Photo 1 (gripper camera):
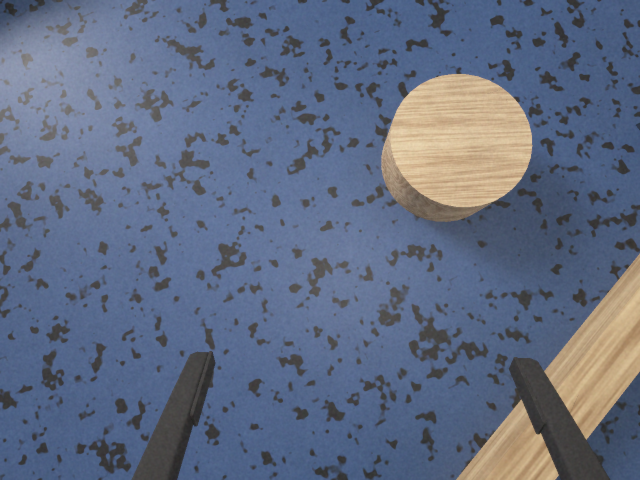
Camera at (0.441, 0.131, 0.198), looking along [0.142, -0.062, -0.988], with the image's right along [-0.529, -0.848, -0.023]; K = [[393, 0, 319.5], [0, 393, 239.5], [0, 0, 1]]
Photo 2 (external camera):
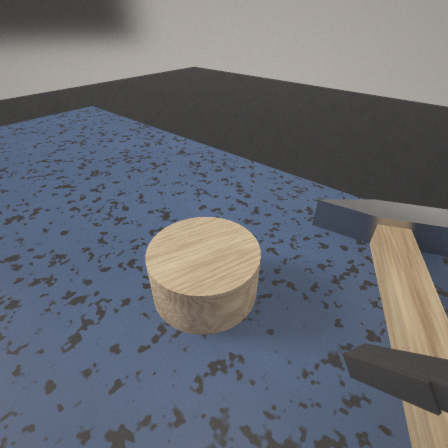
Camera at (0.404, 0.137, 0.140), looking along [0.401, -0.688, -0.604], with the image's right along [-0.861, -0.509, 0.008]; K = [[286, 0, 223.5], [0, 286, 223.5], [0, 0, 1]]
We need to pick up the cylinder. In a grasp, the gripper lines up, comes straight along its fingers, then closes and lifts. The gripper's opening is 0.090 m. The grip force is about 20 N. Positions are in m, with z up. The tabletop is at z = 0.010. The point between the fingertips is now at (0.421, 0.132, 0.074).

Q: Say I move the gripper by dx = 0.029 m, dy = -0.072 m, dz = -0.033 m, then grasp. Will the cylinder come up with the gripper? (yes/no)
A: no
